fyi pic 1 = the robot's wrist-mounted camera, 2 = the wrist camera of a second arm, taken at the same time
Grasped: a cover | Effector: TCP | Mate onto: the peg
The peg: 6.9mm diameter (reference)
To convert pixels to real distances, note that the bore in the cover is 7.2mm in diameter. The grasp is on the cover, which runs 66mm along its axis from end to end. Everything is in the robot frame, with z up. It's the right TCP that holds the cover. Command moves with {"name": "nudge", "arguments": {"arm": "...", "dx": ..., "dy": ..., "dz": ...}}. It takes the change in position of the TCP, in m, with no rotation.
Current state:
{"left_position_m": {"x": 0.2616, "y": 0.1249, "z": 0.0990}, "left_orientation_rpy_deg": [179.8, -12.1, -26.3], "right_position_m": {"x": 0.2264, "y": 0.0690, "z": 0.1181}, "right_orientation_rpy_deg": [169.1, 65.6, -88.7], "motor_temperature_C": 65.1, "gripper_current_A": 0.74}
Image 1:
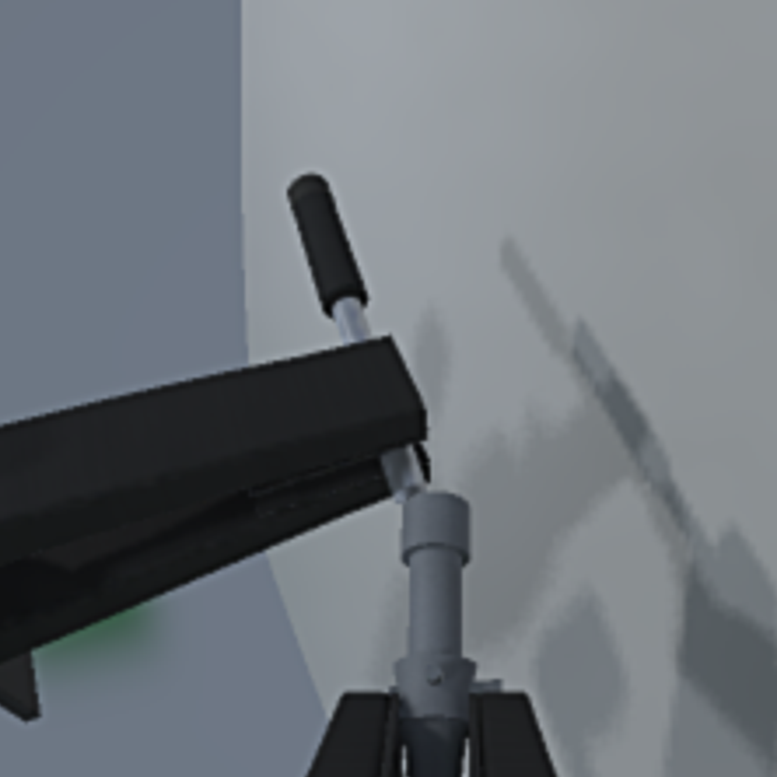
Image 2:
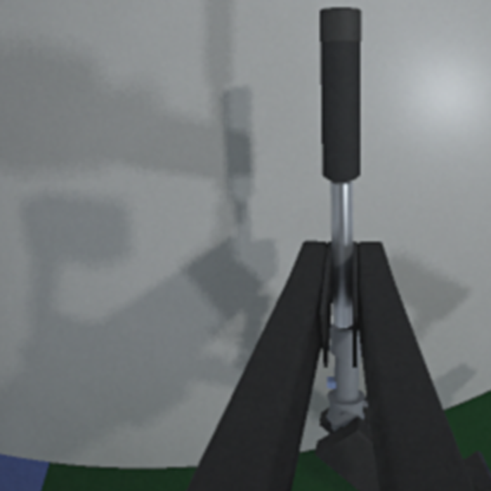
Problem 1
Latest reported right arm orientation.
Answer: [169.1, 65.6, -88.7]
